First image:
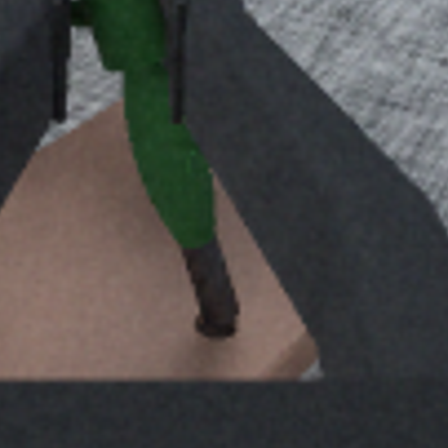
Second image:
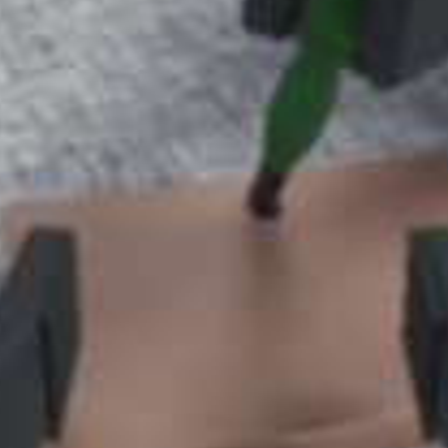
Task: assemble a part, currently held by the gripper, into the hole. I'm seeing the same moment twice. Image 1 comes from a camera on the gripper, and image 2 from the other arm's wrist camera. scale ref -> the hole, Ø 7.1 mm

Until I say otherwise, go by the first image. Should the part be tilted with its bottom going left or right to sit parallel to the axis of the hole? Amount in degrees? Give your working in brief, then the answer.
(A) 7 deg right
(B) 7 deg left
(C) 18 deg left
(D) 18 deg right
Bottom at x=222, y=314
50 mm back along its center line: x=130, y=32
If it were straight, that would be at x=235, y=32
The difference has a component of 105.4 px left
At about 6.76 px/mm, that's 105.4 / 6.76 = 15.6 mm
Its top leans asin(15.6 / 50) = 18° that way, so its bottom points right
Final answer: C
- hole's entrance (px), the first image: x=216, y=324
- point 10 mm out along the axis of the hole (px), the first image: x=218, y=272
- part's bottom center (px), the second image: x=259, y=204
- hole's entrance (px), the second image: x=266, y=208
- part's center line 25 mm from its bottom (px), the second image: x=293, y=123
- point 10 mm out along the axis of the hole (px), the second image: x=269, y=167
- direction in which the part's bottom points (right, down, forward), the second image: [-0.23, 0.58, 0.78]
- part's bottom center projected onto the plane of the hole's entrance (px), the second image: x=259, y=209
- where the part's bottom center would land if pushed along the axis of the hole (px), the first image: x=221, y=320

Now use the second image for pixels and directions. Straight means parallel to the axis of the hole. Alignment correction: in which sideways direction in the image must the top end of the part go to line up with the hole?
Left

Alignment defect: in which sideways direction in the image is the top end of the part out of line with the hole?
Right
